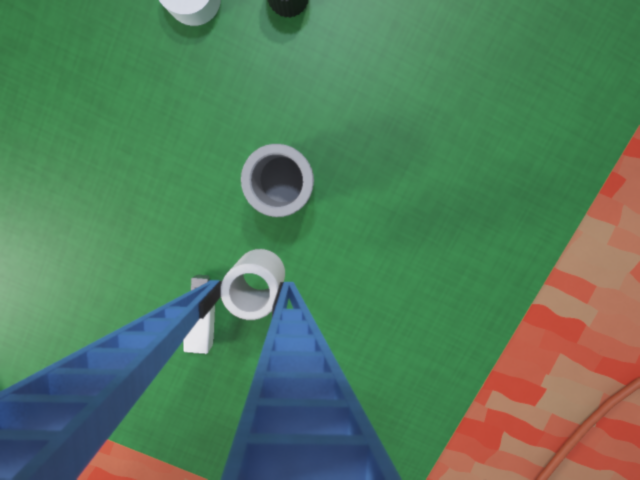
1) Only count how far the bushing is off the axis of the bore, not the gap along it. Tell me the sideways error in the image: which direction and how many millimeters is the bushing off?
Left, 7.5 mm
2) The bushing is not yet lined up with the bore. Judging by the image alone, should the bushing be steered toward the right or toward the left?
Toward the right
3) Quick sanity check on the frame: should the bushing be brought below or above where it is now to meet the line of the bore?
Above
